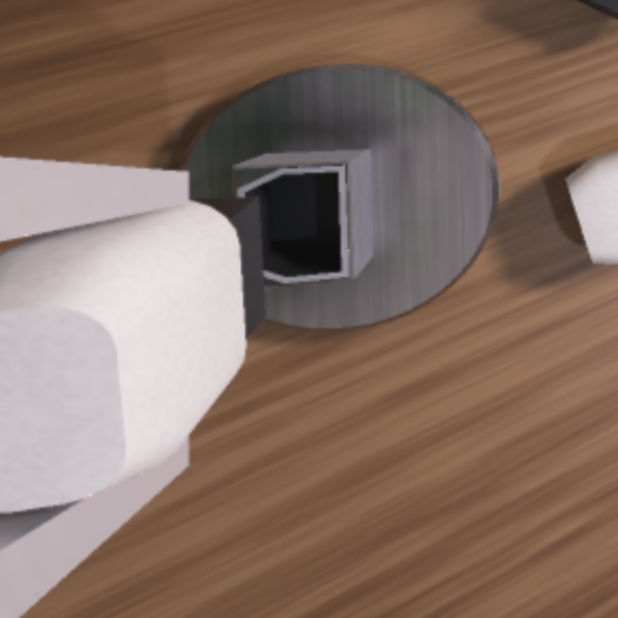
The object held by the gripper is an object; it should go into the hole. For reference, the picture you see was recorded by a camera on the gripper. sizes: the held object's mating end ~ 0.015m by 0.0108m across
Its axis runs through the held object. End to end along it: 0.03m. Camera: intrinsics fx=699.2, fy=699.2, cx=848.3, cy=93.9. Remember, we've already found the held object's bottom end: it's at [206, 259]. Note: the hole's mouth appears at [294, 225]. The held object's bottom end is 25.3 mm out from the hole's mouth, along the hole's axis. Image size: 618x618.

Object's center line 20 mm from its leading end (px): [106, 344]
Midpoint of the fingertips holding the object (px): [164, 316]
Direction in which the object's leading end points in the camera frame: [-0.38, -0.17, 0.91]
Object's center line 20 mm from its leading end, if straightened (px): [113, 317]
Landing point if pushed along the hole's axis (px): [277, 214]

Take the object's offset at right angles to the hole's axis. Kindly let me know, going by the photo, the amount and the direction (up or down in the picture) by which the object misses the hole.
Up, 2 mm

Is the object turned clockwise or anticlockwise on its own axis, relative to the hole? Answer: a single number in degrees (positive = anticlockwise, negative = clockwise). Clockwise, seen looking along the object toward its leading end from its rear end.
-1.2

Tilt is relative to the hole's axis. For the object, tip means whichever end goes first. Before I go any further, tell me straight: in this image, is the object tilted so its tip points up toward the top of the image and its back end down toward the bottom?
Yes

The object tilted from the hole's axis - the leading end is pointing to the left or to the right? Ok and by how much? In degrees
1.9 degrees right

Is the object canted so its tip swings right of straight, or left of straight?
Right
